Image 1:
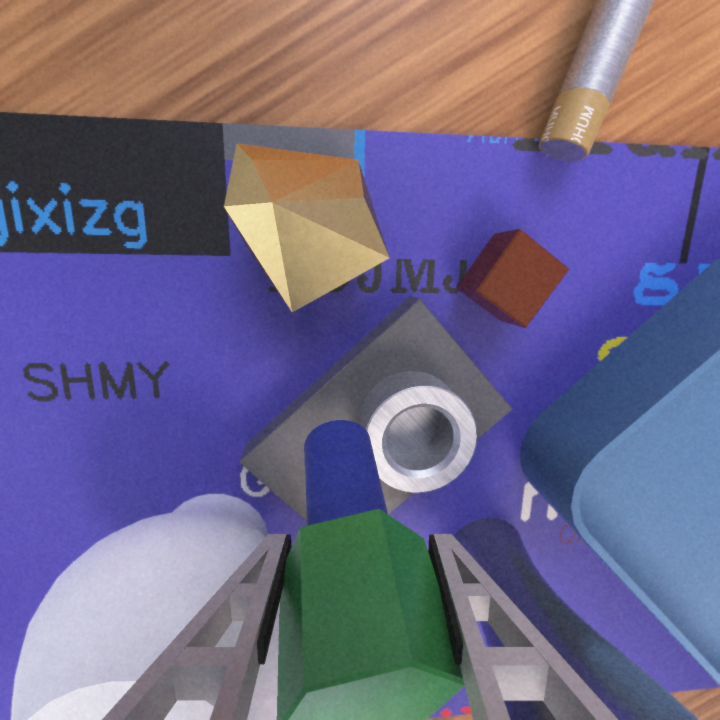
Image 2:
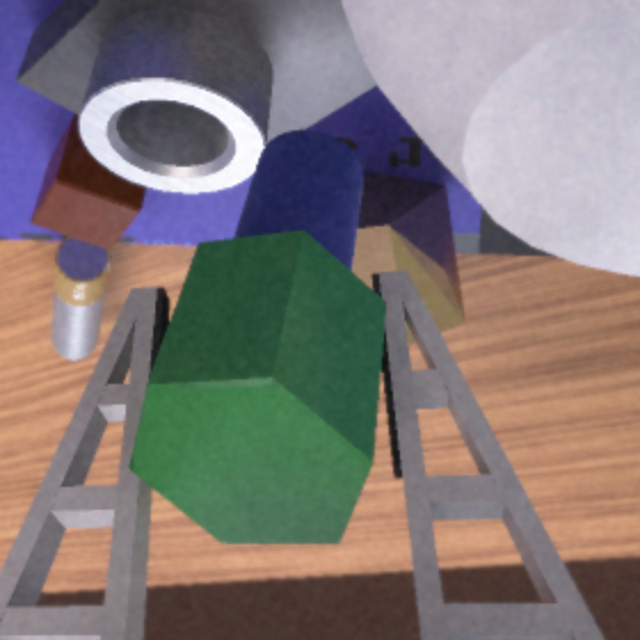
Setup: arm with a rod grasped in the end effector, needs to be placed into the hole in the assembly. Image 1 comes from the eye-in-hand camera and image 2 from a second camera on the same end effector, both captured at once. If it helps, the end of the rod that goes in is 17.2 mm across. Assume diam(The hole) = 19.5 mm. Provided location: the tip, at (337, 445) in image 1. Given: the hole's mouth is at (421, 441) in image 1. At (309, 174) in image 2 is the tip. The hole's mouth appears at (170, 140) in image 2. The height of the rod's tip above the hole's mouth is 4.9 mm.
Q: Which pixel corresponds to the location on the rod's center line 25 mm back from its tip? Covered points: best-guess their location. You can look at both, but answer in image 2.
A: (285, 284)
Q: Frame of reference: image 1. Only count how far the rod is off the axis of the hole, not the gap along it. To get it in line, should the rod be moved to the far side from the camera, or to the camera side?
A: To the far side from the camera, 9.8 mm.
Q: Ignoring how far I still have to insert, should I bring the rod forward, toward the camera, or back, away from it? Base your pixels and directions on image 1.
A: I should bring it back.
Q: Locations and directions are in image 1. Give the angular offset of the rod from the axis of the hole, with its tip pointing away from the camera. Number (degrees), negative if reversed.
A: -20
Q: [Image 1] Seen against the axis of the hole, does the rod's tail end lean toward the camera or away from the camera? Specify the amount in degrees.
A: away, 20°
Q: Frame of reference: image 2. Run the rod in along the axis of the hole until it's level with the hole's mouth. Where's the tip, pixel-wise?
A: (311, 149)
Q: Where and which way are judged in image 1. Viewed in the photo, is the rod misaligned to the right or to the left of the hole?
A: Left
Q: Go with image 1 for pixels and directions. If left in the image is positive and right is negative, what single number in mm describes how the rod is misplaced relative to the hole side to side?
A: +21.6 mm
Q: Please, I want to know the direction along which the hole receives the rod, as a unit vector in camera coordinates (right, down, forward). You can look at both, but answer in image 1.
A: [-0.10, -0.23, 0.97]
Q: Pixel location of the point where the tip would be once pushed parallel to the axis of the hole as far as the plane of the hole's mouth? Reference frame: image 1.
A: (336, 437)
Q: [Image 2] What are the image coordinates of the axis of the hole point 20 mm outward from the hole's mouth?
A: (150, 247)
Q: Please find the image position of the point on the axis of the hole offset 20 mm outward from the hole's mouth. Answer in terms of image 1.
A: (443, 479)
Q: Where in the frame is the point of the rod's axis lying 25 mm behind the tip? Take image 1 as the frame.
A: (349, 532)
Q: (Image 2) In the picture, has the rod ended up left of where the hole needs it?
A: No
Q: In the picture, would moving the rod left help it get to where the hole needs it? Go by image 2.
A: Yes
